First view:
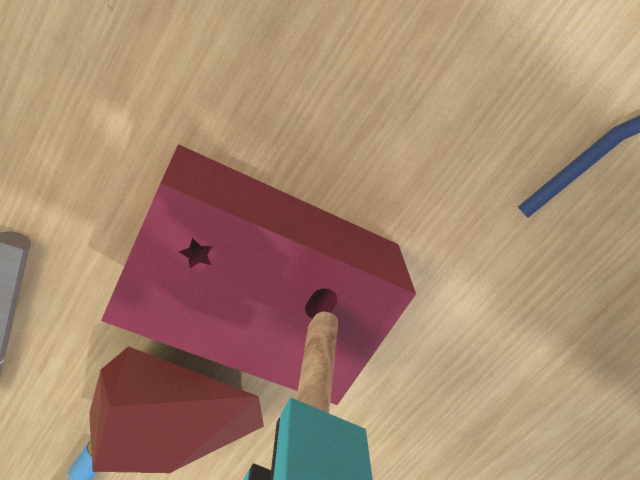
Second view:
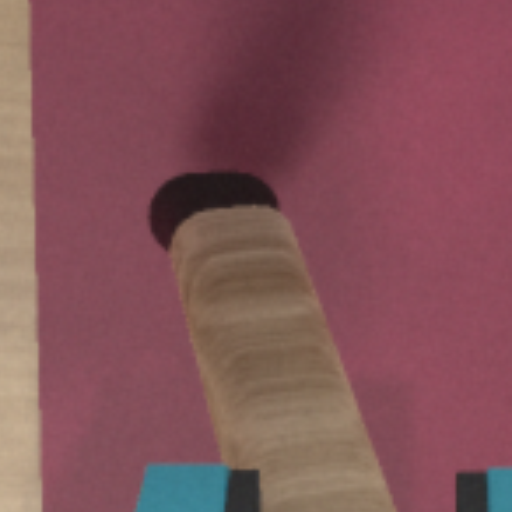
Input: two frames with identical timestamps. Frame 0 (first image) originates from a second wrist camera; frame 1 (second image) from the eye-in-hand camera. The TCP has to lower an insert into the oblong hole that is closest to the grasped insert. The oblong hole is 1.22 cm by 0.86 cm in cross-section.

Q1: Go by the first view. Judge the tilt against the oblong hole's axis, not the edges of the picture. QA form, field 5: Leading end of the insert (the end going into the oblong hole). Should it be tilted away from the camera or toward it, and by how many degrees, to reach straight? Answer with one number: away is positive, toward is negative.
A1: 5°
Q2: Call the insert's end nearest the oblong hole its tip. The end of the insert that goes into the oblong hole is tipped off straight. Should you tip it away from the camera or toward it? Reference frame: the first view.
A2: away
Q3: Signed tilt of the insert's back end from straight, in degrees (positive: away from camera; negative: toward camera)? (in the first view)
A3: +5°
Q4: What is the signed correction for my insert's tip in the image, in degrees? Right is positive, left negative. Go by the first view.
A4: -9°
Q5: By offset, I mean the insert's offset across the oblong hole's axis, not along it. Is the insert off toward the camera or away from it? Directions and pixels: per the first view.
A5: away
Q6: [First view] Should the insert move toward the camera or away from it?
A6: toward
